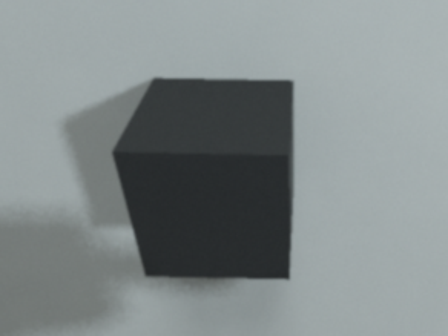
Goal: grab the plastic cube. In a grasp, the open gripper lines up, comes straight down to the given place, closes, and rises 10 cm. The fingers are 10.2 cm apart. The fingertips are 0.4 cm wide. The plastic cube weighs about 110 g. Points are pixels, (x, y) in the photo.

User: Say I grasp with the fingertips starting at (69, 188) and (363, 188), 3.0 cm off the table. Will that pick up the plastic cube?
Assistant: Yes
